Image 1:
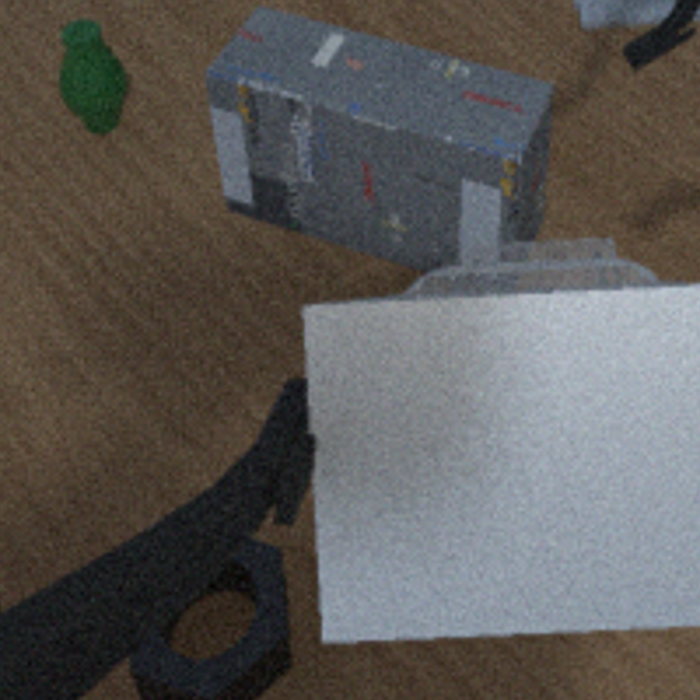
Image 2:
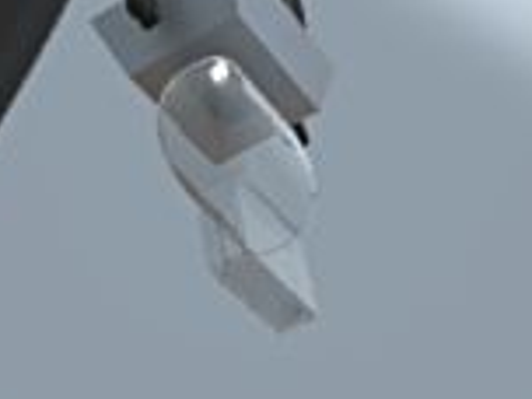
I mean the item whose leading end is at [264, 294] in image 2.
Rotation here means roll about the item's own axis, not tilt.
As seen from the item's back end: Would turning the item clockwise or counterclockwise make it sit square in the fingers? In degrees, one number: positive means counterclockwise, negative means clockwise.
-7
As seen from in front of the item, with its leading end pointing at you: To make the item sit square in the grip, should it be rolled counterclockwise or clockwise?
counterclockwise
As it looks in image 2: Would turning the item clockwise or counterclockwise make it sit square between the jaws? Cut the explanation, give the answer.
counterclockwise
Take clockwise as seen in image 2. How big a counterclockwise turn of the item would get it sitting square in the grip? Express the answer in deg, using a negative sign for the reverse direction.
7
